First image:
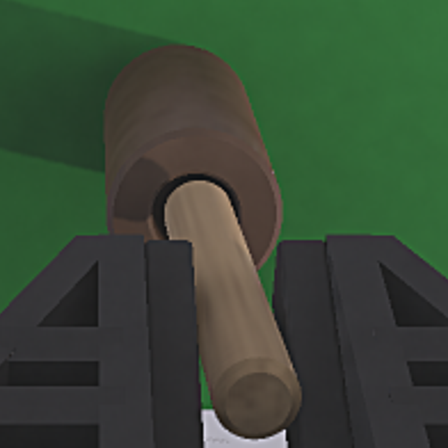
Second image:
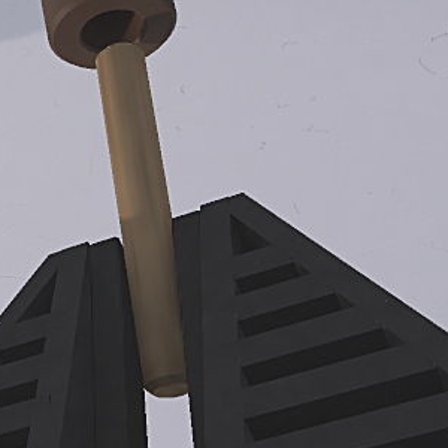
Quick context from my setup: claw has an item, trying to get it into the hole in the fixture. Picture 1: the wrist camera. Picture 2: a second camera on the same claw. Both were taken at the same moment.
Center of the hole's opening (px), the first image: (194, 216)
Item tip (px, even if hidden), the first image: (197, 210)
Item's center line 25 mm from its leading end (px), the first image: (246, 365)
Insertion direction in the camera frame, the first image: [0.00, -0.37, 0.93]
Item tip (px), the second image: (119, 53)
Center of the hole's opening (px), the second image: (113, 32)
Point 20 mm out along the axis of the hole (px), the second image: (158, 246)
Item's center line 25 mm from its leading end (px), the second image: (163, 332)
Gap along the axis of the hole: 1.6 mm
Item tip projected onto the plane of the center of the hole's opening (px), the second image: (115, 37)
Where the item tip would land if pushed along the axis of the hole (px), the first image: (195, 203)
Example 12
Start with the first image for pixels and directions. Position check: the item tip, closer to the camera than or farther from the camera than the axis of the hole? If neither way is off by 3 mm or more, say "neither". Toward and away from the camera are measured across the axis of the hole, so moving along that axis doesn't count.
neither
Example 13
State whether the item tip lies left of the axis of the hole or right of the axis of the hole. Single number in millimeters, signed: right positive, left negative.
0.2
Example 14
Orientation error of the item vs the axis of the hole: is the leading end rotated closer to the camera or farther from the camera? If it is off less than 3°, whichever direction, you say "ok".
ok
